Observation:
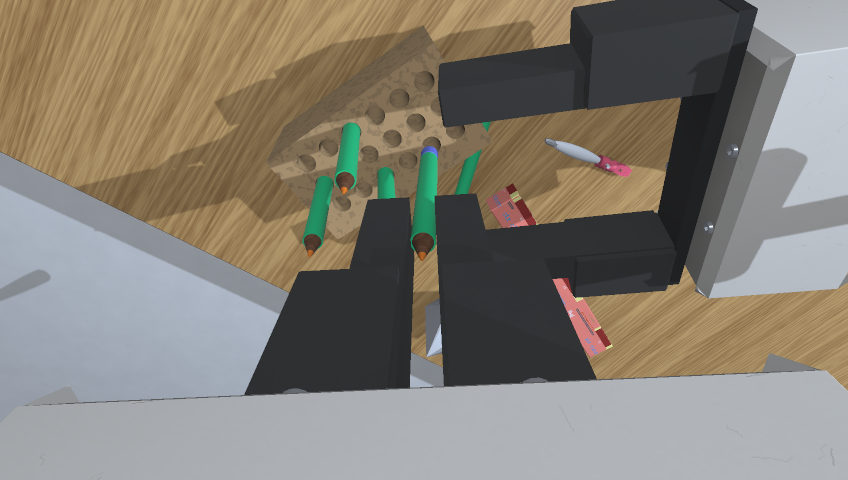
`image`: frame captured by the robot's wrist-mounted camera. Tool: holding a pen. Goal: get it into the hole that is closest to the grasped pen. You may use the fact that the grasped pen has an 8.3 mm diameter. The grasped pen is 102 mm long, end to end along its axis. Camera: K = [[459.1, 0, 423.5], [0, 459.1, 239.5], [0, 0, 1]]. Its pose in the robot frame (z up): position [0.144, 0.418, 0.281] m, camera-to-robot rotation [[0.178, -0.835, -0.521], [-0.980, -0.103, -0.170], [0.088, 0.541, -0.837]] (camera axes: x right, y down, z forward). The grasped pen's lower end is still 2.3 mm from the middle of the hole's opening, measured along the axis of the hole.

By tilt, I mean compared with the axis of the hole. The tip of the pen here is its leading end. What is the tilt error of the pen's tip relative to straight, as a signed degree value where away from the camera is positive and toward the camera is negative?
+6°

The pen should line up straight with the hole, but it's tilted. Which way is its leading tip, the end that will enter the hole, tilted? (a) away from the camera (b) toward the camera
a

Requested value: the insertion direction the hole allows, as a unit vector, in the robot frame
[0.00, 0.00, -1.00]

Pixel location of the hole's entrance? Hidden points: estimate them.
(431, 145)

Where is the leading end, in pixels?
(429, 153)

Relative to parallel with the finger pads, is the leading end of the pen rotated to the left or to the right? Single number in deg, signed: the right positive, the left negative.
2

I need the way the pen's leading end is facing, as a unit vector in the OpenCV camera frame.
[0.03, -0.48, 0.88]

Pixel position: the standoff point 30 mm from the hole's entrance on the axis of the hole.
(438, 170)

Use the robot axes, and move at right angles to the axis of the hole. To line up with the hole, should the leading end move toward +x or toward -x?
+x

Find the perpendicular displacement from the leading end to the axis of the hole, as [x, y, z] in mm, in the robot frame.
[3.5, -0.6, 0.0]

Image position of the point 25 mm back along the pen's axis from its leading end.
(428, 171)

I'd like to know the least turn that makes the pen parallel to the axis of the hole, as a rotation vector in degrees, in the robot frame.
[8, -3, 0]

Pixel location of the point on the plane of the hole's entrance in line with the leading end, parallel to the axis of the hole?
(428, 152)

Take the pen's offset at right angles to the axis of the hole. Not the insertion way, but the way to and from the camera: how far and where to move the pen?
2.9 mm closer to the camera
